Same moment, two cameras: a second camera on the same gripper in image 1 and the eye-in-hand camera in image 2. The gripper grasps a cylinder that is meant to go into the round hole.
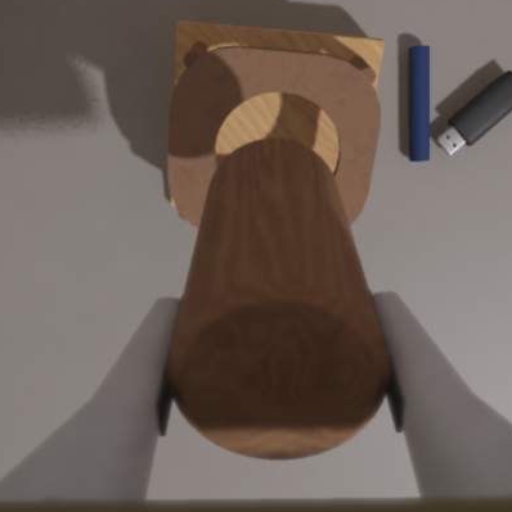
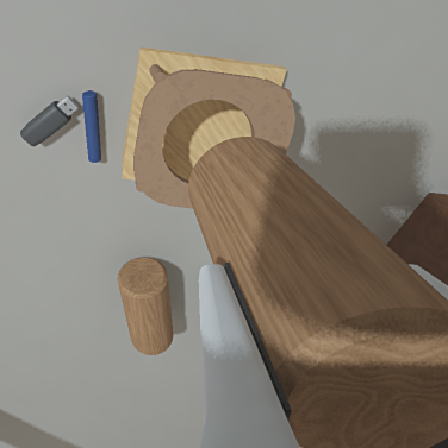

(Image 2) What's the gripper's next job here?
It's lined up and straight, so push it straight in.
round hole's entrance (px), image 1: [277, 155]
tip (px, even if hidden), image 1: [272, 199]
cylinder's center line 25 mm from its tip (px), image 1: [274, 242]
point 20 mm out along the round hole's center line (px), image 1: [278, 178]
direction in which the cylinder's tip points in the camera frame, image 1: [0.03, -0.45, 0.89]
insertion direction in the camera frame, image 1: [0.03, -0.45, 0.89]
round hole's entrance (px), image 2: [208, 145]
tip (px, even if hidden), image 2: [237, 182]
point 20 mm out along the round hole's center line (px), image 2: [220, 164]
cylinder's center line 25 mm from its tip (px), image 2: [265, 223]
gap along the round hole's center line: 35 mm
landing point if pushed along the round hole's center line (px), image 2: [212, 144]
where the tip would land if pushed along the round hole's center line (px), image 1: [271, 156]
